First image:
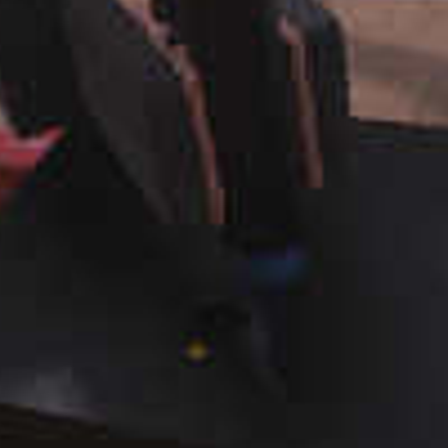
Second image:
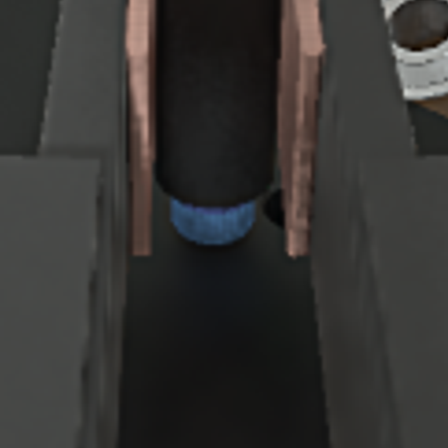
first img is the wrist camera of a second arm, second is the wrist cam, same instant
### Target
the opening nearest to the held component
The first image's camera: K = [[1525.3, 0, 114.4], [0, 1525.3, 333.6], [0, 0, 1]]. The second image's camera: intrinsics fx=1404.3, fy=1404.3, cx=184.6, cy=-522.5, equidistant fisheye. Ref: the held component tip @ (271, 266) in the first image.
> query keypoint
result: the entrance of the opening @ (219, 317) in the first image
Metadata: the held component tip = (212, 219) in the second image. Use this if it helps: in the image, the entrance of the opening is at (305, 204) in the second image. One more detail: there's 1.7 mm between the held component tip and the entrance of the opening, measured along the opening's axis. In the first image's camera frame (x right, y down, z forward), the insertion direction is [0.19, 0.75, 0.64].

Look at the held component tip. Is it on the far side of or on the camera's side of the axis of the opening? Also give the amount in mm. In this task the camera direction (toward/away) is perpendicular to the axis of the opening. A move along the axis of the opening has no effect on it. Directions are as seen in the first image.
6.8 mm to the far side
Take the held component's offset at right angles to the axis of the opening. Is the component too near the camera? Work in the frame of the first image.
No
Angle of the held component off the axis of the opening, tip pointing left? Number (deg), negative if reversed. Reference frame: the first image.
-1
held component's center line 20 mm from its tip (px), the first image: (251, 147)
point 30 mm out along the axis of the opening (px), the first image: (184, 134)
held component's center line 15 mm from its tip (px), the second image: (215, 106)
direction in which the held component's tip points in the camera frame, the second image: [-0.01, 0.98, 0.19]
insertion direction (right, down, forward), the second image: [0.00, 0.98, 0.19]
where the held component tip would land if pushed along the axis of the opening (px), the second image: (212, 231)
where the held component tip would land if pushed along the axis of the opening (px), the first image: (273, 276)
